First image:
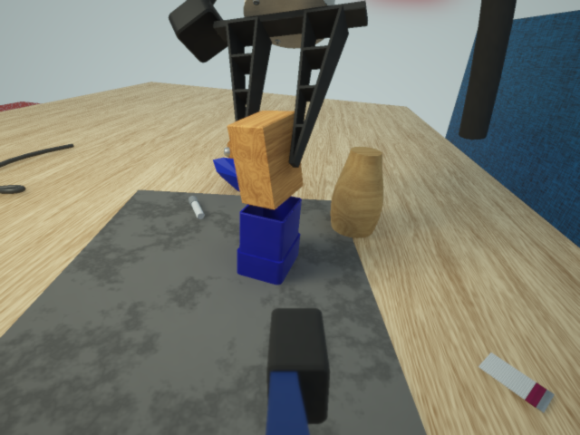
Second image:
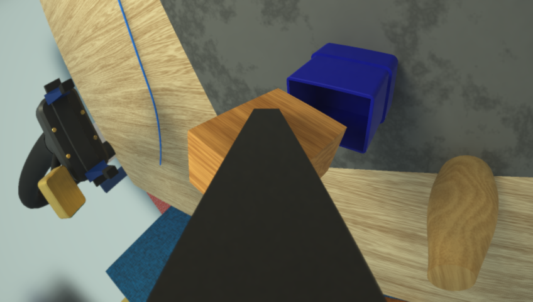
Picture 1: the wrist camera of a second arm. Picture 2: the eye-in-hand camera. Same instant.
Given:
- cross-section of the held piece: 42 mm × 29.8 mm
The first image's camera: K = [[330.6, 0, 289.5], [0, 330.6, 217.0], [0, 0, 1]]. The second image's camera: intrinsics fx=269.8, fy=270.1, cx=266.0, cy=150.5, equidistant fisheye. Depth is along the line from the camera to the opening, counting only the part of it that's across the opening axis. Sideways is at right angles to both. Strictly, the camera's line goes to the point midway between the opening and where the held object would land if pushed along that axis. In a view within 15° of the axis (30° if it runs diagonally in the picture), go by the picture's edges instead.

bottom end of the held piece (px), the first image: (273, 194)
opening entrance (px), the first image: (272, 204)
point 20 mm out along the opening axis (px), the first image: (273, 182)
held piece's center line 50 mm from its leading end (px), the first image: (264, 131)
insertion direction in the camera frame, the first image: [-0.08, 0.88, 0.47]
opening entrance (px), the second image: (326, 115)
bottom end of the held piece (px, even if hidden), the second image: (304, 129)
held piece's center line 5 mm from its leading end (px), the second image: (299, 132)
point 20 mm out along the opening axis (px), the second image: (310, 135)
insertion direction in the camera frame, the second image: [0.55, -0.59, 0.59]
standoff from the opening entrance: 13 mm
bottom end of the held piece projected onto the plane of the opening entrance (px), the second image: (314, 117)
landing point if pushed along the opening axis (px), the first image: (272, 209)

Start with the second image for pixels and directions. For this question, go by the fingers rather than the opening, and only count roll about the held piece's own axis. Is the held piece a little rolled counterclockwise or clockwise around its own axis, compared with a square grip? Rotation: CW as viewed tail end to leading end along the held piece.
clockwise

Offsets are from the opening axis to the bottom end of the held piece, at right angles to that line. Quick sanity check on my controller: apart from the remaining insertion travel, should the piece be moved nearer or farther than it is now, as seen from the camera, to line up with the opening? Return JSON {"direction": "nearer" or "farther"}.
{"direction": "nearer"}

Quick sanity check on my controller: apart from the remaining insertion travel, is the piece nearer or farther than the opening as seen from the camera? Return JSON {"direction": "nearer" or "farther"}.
{"direction": "farther"}

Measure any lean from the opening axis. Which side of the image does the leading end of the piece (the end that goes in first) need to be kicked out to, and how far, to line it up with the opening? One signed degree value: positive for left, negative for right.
9°

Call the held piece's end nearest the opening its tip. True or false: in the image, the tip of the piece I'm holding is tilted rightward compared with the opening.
True

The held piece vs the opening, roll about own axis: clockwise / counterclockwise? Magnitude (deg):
clockwise, 13°

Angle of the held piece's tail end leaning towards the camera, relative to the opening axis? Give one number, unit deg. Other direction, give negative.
5

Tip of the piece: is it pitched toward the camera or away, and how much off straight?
Away, 5°
